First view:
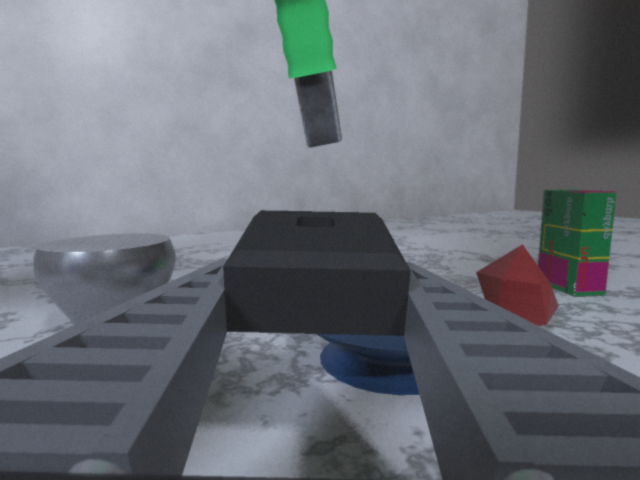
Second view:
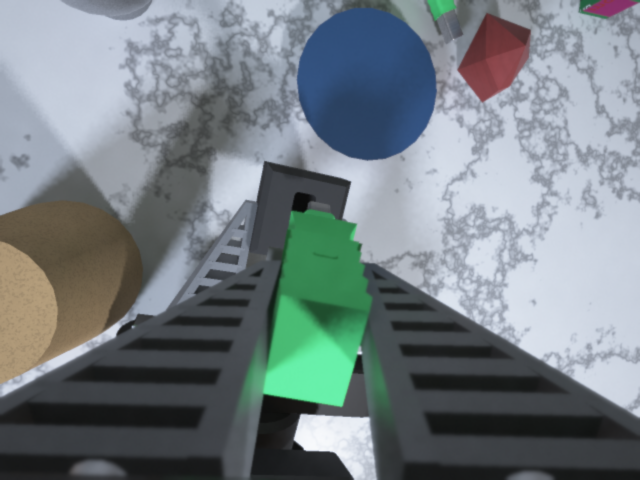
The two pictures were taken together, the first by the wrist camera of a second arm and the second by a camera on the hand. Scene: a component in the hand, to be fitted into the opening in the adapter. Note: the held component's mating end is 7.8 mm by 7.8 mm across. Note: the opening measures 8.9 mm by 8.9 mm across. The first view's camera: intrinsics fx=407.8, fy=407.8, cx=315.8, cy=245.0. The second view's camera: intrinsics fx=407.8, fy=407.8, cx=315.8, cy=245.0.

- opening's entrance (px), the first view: [315, 221]
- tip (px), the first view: [323, 140]
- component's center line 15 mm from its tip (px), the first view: [311, 68]
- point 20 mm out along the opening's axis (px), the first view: [317, 134]
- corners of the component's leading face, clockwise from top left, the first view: [306, 140], [339, 133], [343, 141], [307, 148]
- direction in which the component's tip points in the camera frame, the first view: [0.18, 0.87, 0.46]
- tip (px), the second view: [317, 213]
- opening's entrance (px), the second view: [303, 204]
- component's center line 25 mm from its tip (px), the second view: [317, 238]
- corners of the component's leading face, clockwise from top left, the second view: [309, 200], [331, 204], [326, 225], [304, 221]
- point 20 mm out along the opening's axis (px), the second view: [314, 214]
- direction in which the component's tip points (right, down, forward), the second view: [0.01, -0.37, 0.93]
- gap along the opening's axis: 18.6 mm
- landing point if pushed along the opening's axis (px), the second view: [307, 204]
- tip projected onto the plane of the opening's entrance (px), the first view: [321, 221]
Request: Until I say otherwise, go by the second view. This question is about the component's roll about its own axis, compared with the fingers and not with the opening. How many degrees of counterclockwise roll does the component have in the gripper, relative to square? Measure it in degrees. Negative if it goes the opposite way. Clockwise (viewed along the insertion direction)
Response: -10
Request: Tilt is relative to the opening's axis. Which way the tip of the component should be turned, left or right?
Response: It should be turned to the left.
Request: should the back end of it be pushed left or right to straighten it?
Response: right
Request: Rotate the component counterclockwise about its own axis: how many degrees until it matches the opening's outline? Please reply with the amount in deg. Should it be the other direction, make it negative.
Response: -3
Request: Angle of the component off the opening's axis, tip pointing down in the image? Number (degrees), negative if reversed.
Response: -6
